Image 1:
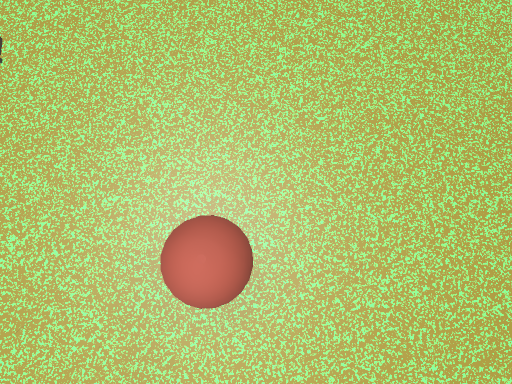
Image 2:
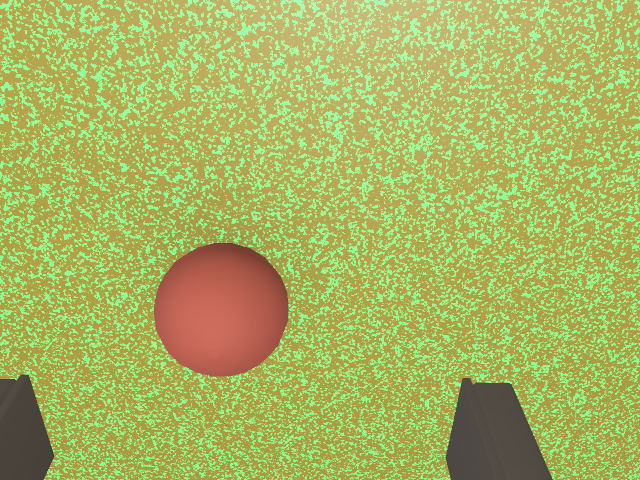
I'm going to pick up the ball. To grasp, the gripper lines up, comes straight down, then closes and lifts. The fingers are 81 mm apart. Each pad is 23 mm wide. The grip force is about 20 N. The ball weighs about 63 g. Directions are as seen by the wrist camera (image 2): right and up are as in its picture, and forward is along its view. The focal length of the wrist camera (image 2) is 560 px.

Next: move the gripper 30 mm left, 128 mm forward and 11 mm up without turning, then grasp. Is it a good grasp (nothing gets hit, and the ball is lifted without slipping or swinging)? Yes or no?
Yes
